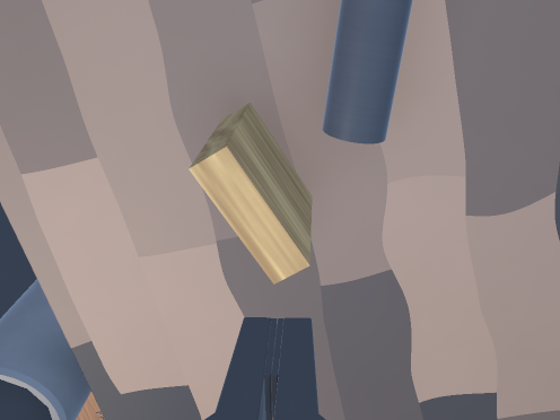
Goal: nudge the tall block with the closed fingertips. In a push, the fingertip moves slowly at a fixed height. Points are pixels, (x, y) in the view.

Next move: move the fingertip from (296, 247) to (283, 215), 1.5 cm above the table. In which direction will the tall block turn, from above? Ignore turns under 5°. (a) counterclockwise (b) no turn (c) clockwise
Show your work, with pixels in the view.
In the view, it goes mostly up.
The center of mass is at (261, 185). Projected to the push's height, it's at (265, 167).
The push's line passes through the center of mass.
Pushing up, through the center of mass, slides it with almost no turn.
Answer: b
